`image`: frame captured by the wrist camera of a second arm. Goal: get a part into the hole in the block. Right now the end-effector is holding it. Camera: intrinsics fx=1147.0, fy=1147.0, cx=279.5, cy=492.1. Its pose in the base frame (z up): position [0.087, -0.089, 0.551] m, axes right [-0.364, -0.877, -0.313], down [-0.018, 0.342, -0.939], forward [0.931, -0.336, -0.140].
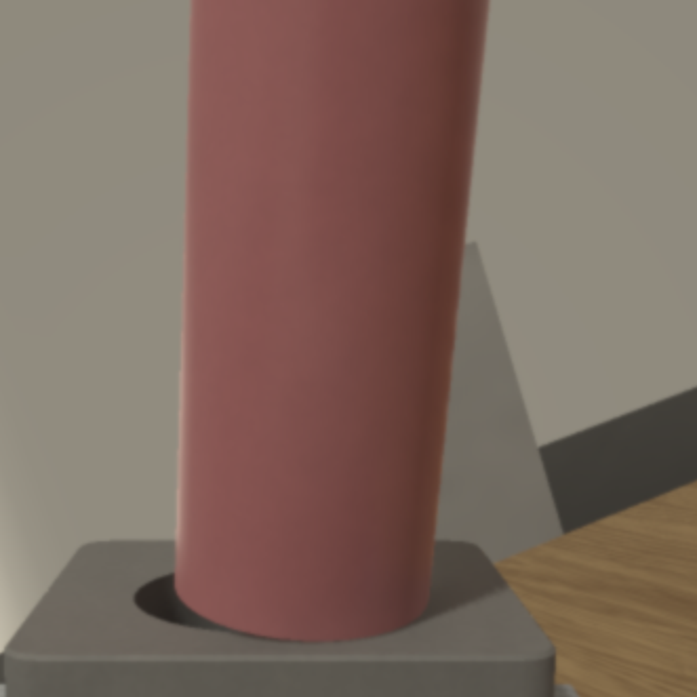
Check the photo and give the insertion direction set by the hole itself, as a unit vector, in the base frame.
[0.15, 0.28, -0.95]
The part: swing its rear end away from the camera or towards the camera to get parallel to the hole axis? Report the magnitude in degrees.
8 degrees away
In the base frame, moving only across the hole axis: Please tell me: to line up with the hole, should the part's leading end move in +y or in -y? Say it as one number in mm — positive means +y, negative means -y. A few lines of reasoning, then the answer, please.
Move right ≈ -3.5 mm, along [-0.37, -0.88, -0.31]
Move away from the camera ≈ 3.6 mm, along [0.92, -0.39, 0.03]
y: -3.5 × -0.88 + 3.6 × -0.39 = 1.7 mm
=> 1.7
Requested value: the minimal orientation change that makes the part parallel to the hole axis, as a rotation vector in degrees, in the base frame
[0, 8, 2]
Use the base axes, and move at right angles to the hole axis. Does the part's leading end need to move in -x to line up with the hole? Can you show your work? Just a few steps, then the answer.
Move right ≈ -3.5 mm, along [-0.37, -0.88, -0.31]
Move away from the camera ≈ 3.6 mm, along [0.92, -0.39, 0.03]
x: -3.5 × -0.37 + 3.6 × 0.92 = 4.6 mm
=> No
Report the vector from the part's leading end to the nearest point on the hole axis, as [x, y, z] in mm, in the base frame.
[4.6, 1.7, 1.2]
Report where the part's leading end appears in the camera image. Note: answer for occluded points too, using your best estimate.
[301, 585]
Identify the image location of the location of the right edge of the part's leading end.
[427, 591]
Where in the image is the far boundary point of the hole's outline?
[264, 562]
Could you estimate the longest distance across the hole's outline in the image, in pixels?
258
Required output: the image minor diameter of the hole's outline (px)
70
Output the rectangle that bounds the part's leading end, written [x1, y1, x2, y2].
[174, 540, 428, 640]
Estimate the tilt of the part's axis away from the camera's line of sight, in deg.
67
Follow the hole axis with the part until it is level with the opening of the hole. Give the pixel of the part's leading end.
[301, 604]
